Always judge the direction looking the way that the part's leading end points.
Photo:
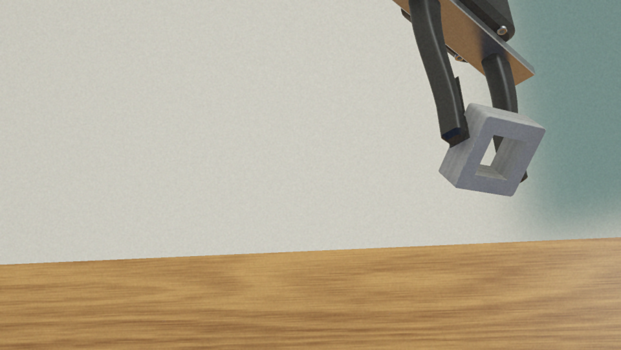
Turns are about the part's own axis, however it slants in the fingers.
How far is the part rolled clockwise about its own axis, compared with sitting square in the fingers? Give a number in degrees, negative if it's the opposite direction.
18.2
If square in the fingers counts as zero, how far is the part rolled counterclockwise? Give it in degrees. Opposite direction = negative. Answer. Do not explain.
-18.2
